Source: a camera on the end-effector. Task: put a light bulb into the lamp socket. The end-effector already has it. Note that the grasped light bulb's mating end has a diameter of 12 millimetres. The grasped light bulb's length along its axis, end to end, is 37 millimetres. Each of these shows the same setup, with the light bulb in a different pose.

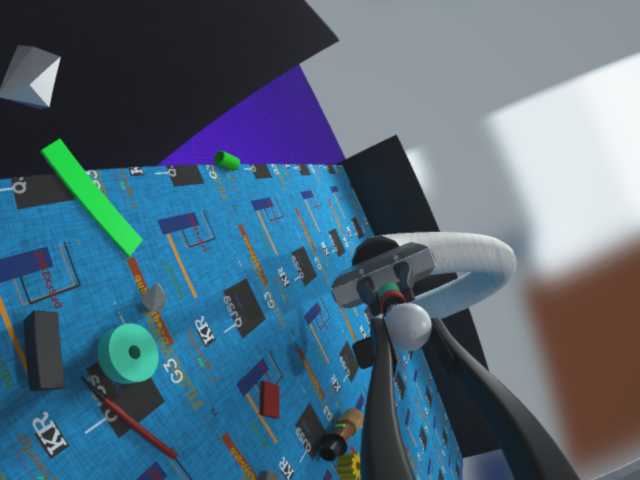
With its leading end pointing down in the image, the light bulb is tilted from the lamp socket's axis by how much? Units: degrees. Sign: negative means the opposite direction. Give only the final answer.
0

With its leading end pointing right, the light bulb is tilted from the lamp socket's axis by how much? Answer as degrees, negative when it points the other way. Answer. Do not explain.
-7

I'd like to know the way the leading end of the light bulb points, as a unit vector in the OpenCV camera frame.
[0.02, -0.03, 1.00]

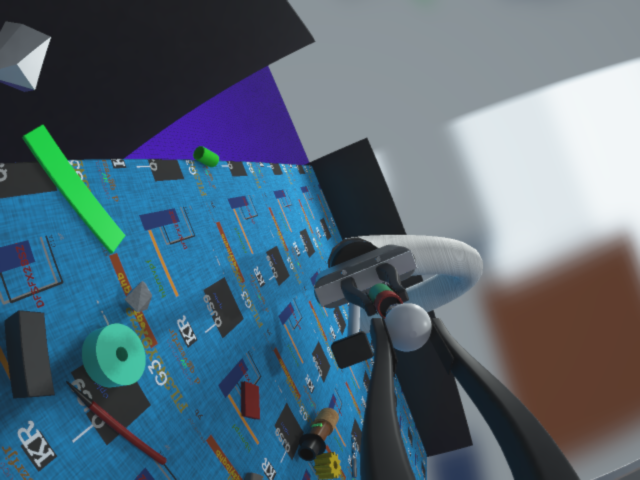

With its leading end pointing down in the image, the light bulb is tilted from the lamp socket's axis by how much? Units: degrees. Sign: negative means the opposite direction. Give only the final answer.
0

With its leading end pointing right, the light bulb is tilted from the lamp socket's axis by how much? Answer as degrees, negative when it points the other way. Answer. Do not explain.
0

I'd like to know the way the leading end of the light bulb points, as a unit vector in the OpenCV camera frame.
[0.02, -0.03, 1.00]

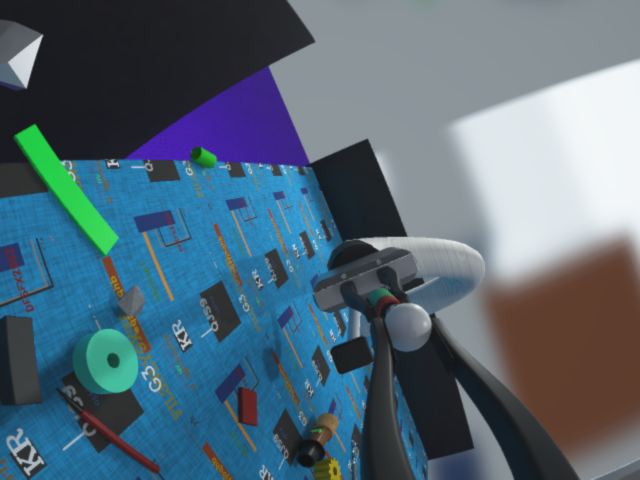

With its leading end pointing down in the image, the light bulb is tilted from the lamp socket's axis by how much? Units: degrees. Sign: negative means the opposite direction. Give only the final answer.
0

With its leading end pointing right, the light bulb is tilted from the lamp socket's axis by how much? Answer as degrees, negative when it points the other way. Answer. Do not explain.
0

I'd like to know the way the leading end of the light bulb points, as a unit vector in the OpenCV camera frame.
[0.02, -0.02, 1.00]

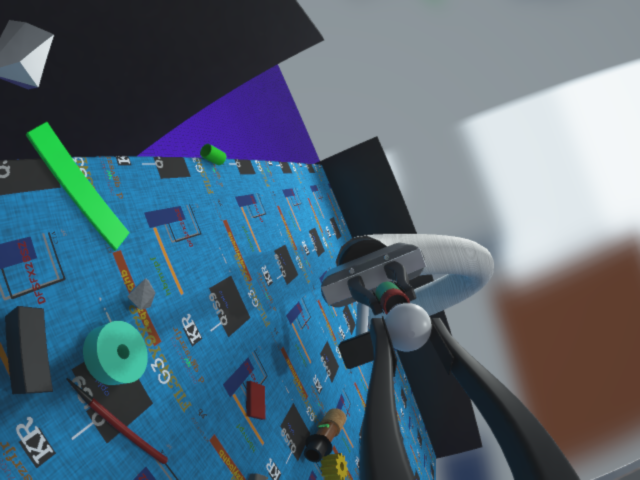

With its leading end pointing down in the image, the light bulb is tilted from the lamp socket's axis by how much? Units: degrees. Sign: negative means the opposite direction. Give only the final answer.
0

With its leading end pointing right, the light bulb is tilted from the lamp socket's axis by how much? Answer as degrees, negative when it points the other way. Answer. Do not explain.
+2

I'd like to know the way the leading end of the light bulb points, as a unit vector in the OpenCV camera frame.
[0.09, -0.03, 1.00]

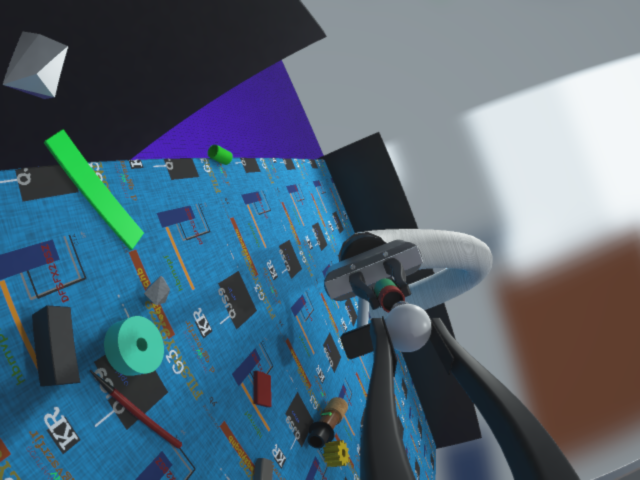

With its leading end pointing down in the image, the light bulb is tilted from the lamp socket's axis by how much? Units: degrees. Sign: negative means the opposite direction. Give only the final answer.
-2

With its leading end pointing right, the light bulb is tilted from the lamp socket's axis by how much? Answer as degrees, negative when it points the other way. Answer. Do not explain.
+4

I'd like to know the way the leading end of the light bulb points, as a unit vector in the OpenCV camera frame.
[0.13, -0.10, 0.99]

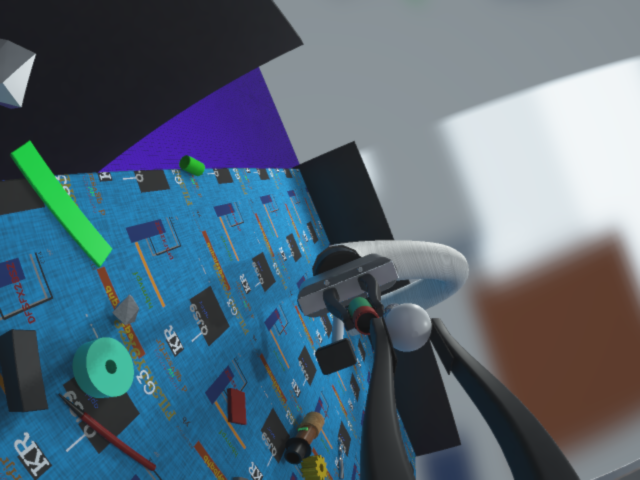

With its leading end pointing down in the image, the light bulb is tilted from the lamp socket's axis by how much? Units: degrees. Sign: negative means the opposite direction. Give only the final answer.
0

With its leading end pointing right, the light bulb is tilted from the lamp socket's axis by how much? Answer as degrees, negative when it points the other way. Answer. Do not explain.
-2

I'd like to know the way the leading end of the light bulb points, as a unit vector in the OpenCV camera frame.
[-0.05, -0.04, 1.00]

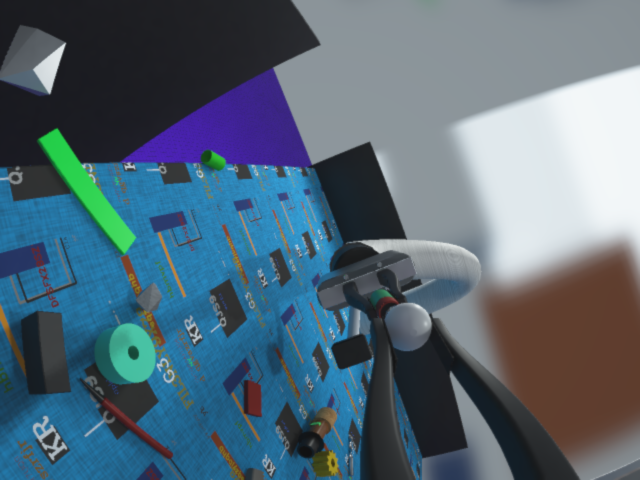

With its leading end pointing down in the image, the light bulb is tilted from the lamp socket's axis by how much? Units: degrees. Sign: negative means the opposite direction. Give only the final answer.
+3

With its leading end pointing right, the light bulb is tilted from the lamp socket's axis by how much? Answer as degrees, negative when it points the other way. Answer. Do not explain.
0

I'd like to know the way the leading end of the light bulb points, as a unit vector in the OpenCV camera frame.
[0.01, 0.02, 1.00]

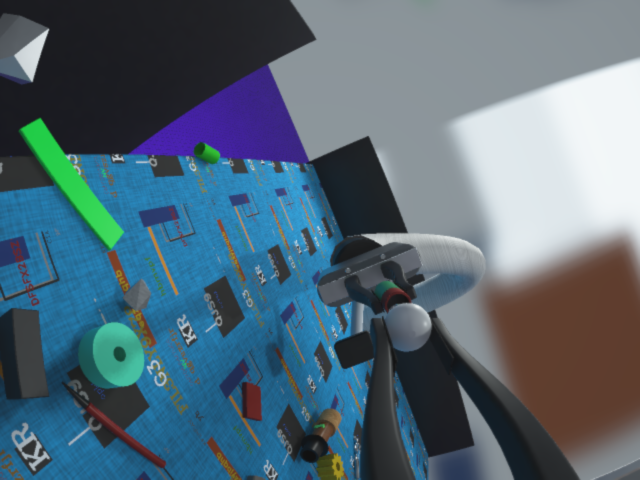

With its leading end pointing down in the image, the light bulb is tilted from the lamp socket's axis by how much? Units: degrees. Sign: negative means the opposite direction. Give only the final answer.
0

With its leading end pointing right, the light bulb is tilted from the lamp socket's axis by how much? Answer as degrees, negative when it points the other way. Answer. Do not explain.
+2

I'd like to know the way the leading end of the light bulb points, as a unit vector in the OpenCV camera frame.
[0.06, -0.02, 1.00]
